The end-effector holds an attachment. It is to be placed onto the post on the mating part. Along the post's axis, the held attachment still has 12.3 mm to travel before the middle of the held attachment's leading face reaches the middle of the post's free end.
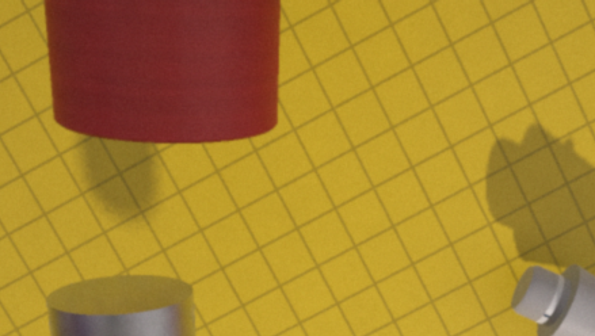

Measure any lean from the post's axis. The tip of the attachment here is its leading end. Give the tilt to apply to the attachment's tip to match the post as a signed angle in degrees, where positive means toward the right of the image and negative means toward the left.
+2°
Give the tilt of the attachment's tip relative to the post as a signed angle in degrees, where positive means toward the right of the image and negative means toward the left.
-2°
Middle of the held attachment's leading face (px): (168, 121)
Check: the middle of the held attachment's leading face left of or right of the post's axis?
Right
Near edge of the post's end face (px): (120, 314)
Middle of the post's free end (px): (121, 293)
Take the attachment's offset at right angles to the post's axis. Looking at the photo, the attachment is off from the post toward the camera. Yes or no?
No
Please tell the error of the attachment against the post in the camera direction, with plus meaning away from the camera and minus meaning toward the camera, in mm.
+11.6 mm
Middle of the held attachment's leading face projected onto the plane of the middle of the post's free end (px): (177, 255)
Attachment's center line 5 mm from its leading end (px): (166, 62)
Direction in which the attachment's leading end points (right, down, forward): [-0.06, 0.91, 0.41]
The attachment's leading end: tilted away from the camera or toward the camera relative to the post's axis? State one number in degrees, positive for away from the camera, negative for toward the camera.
6
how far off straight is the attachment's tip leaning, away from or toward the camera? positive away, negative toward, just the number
+6°
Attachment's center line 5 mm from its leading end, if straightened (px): (164, 62)
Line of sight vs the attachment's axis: 79°
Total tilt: 6°
